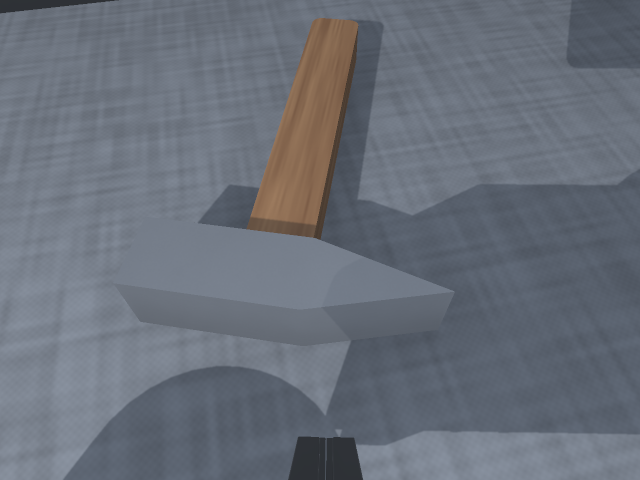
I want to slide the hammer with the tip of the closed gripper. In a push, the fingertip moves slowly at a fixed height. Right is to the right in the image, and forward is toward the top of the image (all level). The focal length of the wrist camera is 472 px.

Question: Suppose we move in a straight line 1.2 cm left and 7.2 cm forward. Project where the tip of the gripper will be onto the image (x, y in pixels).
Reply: (292, 259)

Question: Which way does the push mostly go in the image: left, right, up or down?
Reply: up

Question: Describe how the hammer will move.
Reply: It slides, and turns counterclockwise by about 15° (seen from above).

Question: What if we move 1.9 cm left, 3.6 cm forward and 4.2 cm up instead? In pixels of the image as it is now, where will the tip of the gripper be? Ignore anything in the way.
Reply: (250, 285)

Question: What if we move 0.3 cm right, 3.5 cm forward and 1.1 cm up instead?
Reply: (335, 339)
